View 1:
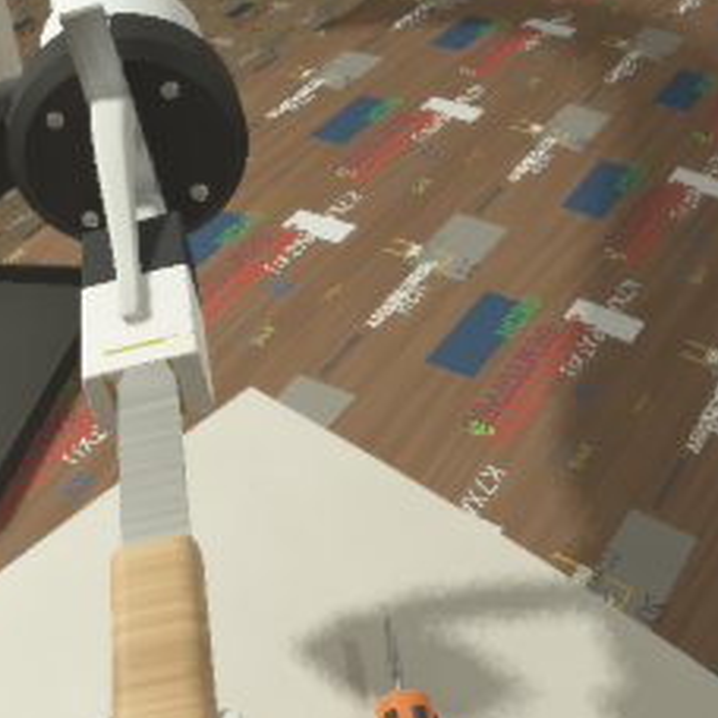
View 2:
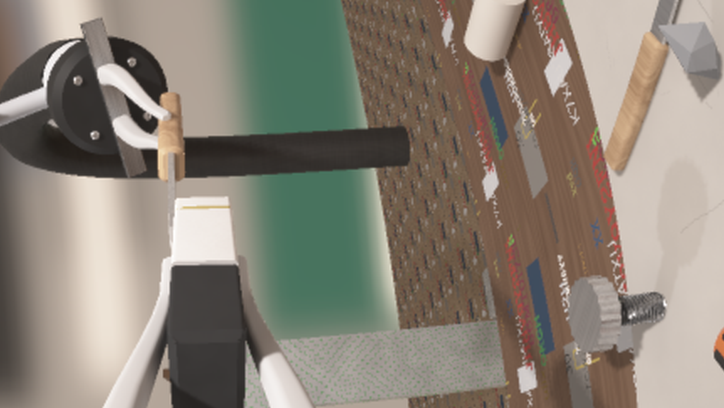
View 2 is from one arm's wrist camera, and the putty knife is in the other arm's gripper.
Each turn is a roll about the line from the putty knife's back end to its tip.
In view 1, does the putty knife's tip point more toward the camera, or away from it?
Away
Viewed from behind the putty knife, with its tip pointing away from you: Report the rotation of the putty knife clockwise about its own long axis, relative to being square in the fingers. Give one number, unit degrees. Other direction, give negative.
-12
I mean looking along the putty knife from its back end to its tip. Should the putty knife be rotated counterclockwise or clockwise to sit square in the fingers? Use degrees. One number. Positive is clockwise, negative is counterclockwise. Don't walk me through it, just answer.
12
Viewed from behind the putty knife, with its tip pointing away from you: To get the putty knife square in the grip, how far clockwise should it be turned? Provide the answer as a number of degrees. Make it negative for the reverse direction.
12
